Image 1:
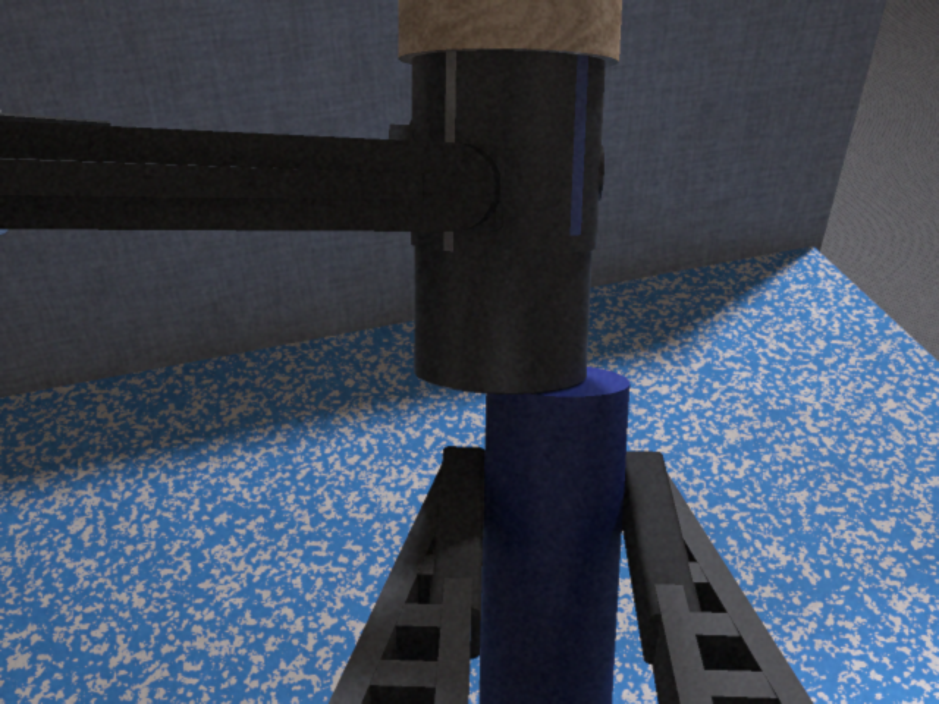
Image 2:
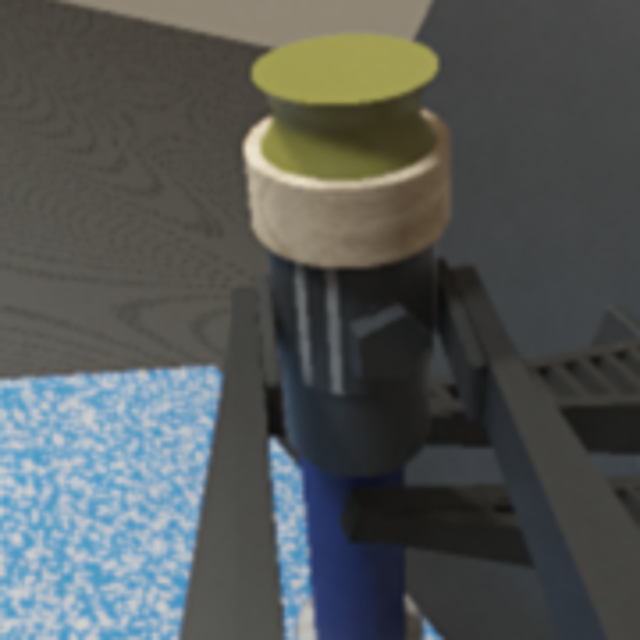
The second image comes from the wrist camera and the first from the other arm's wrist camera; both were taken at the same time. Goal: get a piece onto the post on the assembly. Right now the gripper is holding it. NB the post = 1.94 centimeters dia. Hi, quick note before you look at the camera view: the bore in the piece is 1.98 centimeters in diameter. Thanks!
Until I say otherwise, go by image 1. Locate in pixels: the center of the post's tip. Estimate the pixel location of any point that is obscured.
[557, 378]
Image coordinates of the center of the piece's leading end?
[499, 373]
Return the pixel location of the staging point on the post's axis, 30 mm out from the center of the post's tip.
[566, 152]
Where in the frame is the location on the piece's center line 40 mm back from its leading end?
[507, 71]
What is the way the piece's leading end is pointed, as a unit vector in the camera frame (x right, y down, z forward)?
[-0.02, 0.98, 0.20]
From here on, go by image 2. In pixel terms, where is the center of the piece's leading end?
[357, 426]
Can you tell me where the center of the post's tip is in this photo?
[349, 395]
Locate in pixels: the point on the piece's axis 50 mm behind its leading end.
[347, 159]
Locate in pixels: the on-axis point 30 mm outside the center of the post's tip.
[343, 251]
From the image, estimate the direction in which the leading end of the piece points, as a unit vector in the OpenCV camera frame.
[0.09, 0.85, 0.53]
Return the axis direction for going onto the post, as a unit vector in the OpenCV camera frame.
[0.09, 0.85, 0.53]
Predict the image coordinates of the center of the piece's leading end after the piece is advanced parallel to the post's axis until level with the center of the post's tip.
[357, 427]
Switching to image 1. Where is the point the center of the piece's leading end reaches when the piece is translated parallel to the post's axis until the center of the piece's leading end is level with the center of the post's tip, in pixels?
[499, 374]
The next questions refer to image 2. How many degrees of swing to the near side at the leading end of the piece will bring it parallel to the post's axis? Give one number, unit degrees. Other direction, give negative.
0
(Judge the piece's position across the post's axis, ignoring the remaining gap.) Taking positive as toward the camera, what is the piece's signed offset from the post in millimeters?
+8 mm
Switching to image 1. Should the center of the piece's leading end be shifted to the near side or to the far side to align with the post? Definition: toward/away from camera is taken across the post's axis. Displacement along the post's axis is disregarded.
near side
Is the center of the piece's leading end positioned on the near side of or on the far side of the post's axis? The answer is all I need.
far side
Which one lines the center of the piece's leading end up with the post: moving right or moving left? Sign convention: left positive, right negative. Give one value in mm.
-8
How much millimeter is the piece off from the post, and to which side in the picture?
8 mm to the left
